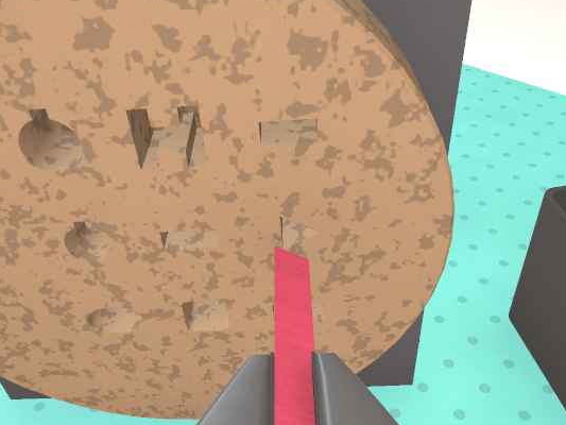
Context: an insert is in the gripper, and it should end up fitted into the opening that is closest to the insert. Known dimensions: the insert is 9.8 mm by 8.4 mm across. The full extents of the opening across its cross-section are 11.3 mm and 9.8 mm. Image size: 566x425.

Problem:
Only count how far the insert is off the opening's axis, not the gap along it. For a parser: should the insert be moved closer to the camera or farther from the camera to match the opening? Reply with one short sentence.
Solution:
It should be moved closer to the camera.

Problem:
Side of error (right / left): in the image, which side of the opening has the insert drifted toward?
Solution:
Left

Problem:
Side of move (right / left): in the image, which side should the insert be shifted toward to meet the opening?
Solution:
Right
